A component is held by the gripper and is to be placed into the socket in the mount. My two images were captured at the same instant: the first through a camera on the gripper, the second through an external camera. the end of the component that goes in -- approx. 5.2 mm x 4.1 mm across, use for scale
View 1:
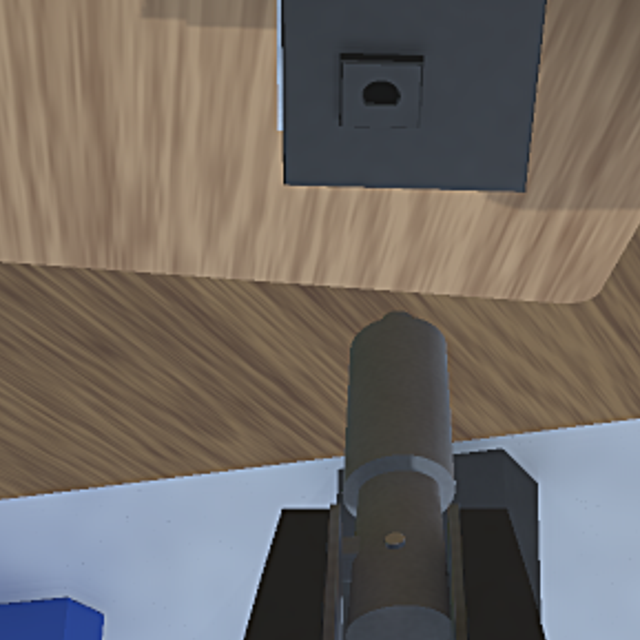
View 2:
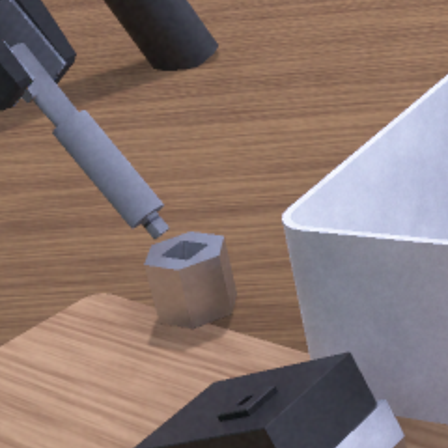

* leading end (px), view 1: (398, 327)
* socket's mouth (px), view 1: (380, 96)
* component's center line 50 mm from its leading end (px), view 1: (399, 558)
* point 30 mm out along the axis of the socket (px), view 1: (378, 223)
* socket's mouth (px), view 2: (245, 400)
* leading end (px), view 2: (162, 233)
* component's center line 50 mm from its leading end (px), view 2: (39, 86)
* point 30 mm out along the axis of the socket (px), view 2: (192, 305)
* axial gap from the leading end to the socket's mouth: 50.7 mm
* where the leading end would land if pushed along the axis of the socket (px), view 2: (251, 394)
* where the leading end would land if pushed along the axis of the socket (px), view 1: (398, 96)
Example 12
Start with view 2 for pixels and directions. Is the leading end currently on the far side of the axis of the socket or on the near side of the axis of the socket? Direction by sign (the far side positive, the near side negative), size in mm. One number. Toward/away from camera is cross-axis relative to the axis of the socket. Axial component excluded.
+1.8
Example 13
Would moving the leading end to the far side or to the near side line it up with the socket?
near side
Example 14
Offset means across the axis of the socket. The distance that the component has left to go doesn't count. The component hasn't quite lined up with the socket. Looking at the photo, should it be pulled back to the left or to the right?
It should be pulled back to the left.
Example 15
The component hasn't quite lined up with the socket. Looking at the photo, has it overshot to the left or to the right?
It has overshot to the right.
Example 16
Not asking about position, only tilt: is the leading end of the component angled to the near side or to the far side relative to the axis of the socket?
near side
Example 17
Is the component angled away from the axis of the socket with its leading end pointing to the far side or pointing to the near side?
near side
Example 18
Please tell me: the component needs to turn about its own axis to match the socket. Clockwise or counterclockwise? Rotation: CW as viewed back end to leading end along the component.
clockwise
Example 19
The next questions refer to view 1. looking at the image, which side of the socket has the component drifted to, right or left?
right
